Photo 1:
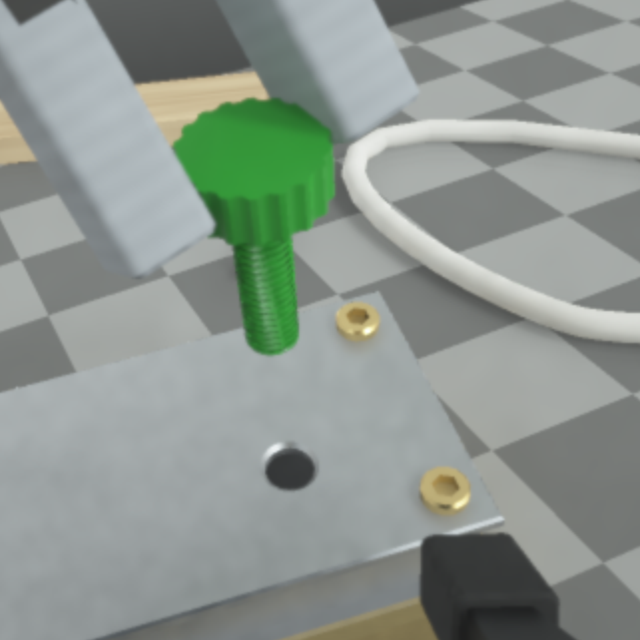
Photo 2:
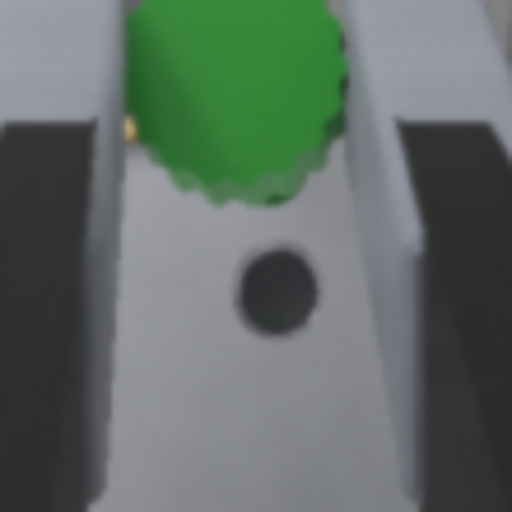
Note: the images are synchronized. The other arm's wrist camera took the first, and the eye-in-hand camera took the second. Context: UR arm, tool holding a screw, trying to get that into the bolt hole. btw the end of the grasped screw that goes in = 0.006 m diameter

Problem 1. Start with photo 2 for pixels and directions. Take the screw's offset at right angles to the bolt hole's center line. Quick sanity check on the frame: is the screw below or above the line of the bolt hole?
Above
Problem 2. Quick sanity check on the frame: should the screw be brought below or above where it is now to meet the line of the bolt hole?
Below
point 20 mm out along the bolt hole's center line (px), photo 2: (247, 229)
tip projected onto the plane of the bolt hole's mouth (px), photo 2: (310, 261)
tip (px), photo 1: (272, 335)
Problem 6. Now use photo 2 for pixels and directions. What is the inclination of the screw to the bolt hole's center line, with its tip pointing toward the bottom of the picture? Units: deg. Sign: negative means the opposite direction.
-2
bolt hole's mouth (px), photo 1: (289, 466)
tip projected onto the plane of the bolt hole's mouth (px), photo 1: (281, 487)
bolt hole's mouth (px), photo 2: (277, 289)
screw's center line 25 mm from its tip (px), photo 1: (252, 151)
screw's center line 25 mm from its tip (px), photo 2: (232, 65)
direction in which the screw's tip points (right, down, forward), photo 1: [0.11, 0.67, 0.73]
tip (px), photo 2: (269, 164)
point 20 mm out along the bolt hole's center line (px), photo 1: (285, 368)
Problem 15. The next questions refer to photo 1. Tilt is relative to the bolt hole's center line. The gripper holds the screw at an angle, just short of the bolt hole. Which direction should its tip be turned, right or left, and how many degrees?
Left, 2 degrees
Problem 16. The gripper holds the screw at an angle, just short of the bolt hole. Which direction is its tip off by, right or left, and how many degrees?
Right, 2 degrees
